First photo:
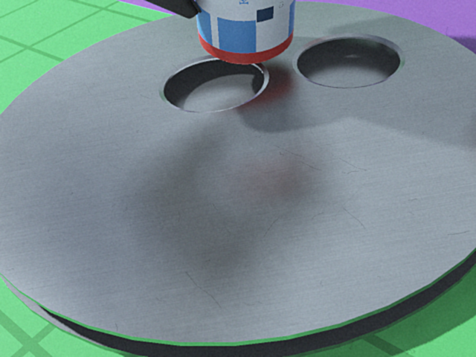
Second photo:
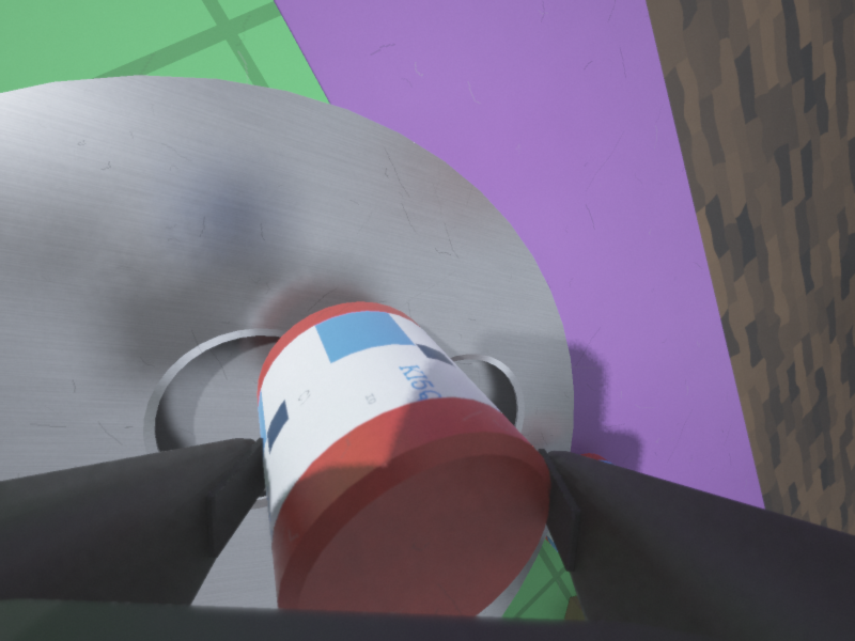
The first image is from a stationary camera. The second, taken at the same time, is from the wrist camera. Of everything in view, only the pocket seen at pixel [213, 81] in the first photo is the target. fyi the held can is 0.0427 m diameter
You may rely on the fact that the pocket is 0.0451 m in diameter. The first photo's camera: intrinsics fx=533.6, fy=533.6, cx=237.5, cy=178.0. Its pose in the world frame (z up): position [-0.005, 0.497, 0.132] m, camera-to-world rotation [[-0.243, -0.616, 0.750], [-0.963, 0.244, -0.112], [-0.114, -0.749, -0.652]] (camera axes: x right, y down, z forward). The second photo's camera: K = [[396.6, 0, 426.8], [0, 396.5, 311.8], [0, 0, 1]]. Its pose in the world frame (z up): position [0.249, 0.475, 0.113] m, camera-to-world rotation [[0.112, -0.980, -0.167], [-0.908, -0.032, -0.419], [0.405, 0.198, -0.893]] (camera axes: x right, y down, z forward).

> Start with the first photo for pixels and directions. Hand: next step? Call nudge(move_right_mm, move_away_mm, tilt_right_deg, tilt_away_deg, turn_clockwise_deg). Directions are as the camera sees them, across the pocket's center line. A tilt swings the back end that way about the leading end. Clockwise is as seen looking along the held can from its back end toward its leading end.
nudge(-17.1, -17.5, -4, 11, 0)
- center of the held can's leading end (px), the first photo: (246, 36)
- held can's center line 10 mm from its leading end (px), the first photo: (245, 17)
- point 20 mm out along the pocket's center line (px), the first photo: (206, 39)
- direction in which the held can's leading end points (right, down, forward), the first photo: [0.03, 0.62, 0.78]
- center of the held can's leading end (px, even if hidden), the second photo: (350, 379)
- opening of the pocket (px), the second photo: (259, 422)
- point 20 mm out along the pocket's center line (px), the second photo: (262, 465)
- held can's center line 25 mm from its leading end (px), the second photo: (382, 447)
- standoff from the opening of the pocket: 10 mm
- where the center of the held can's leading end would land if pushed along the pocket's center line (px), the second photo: (341, 366)
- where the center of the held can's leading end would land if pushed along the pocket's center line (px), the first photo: (248, 56)
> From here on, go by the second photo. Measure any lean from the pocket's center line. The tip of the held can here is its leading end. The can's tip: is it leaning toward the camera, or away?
toward
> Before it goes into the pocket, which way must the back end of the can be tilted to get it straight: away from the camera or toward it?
The back end must be tilted 11° toward the camera.
